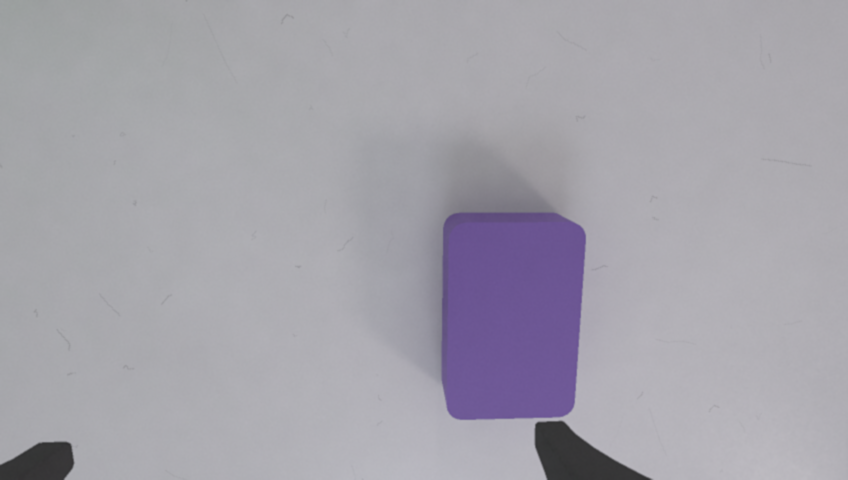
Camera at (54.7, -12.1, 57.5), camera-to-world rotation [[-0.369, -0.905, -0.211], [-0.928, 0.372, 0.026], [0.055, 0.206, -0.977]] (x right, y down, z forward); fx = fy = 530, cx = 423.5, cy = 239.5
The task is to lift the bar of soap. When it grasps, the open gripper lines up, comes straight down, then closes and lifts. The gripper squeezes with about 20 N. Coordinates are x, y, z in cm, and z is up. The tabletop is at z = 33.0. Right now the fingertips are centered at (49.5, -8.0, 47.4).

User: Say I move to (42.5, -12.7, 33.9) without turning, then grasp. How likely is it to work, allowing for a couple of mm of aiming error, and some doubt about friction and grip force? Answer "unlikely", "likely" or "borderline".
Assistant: likely

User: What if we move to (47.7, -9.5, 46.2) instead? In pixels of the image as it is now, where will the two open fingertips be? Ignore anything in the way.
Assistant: (201, 460) and (604, 443)

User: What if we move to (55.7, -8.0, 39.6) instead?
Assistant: (117, 149) and (412, 145)

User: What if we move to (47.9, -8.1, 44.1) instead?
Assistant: (179, 424) and (525, 410)

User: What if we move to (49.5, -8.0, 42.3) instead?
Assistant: (175, 349) and (491, 339)

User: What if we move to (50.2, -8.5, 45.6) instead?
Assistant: (122, 370) and (523, 356)
